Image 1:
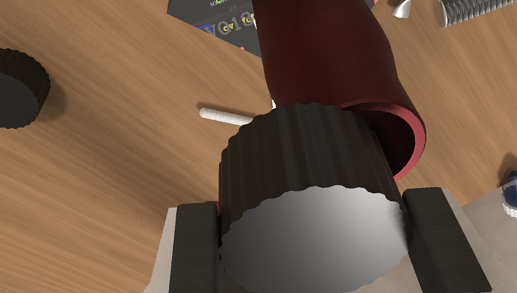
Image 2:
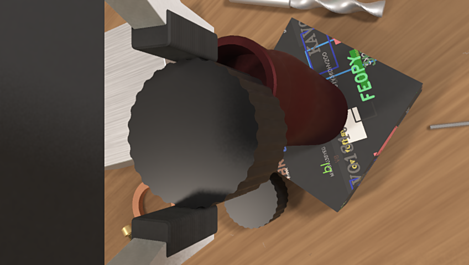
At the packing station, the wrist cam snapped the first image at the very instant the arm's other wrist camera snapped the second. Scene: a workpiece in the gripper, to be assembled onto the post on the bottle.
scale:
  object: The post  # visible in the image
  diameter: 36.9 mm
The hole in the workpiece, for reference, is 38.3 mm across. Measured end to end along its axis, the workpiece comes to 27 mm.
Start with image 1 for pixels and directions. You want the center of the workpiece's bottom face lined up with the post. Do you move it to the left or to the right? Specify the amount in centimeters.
1.67 cm right
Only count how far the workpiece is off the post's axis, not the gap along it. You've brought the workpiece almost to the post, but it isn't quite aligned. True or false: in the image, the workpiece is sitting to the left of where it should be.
True
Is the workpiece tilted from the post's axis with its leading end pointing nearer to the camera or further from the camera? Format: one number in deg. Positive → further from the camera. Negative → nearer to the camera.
0.0
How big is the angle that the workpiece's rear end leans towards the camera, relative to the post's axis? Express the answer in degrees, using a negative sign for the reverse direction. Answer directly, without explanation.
0.0
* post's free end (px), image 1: (360, 154)
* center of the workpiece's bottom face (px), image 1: (299, 167)
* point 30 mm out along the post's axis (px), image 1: (395, 245)
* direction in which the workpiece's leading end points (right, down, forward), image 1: [-0.07, -0.67, 0.74]
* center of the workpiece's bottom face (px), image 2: (227, 133)
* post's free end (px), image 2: (227, 86)
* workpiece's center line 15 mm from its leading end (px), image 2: (206, 133)
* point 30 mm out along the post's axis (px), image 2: (181, 72)
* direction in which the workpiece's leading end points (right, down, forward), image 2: [0.41, 0.00, 0.91]
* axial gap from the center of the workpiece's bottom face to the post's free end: 0.20 cm
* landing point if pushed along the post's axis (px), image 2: (229, 133)
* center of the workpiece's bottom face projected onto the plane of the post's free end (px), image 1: (298, 162)
